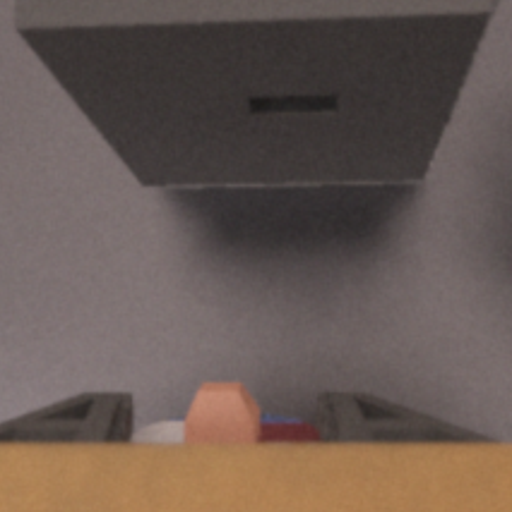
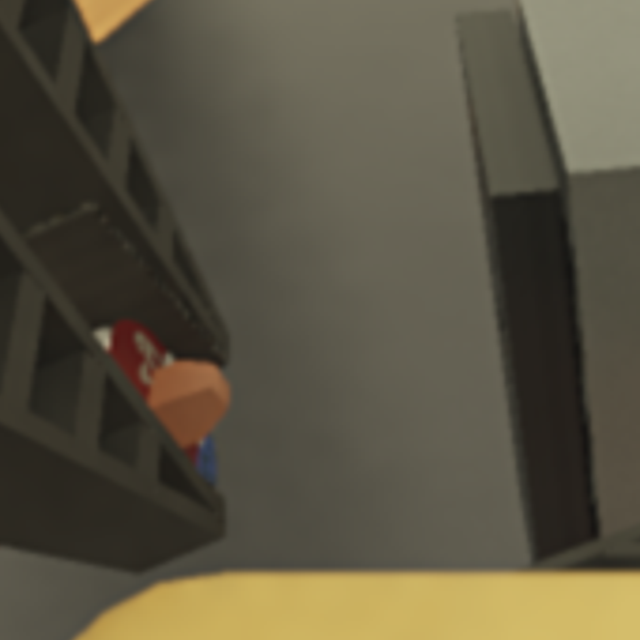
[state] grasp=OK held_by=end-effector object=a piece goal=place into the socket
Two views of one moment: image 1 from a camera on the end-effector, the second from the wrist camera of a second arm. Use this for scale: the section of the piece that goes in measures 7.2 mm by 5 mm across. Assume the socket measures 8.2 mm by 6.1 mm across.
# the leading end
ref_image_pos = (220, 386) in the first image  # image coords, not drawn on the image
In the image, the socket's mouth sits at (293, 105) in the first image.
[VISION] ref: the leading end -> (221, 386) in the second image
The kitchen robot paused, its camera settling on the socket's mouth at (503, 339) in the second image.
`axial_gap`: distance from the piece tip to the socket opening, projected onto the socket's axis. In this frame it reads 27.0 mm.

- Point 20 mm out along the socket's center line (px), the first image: (293, 312)
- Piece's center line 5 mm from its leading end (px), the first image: (222, 432)
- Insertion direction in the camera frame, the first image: [0.00, -1.00, 0.00]
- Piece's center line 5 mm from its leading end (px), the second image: (173, 407)
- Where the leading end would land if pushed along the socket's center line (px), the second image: (503, 353)
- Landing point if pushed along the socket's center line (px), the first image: (220, 125)

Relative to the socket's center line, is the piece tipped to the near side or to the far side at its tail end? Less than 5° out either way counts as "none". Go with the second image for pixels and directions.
Far side

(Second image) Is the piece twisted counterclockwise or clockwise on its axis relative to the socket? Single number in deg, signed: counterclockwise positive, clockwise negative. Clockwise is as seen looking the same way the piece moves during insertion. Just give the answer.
3

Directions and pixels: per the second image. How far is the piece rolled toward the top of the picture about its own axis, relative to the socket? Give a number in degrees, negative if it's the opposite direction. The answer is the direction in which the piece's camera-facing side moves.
3

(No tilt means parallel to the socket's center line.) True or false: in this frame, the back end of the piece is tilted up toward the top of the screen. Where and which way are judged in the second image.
False

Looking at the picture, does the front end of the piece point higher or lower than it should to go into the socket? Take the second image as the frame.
higher

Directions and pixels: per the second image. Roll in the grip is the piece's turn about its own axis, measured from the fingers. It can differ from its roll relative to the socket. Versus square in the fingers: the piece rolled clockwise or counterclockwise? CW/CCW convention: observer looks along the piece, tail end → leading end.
Counterclockwise

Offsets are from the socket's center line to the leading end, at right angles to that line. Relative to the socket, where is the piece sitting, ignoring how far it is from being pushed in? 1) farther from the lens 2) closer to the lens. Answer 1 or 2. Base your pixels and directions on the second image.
1

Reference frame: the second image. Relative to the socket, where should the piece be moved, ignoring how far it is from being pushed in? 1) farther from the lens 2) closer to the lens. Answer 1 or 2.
2

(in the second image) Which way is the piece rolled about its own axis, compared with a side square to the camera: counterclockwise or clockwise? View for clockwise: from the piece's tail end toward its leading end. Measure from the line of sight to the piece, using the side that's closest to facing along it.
Clockwise

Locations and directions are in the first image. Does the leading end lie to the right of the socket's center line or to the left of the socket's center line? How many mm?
7.3 mm left

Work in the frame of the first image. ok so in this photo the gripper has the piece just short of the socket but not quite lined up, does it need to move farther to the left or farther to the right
farther to the right
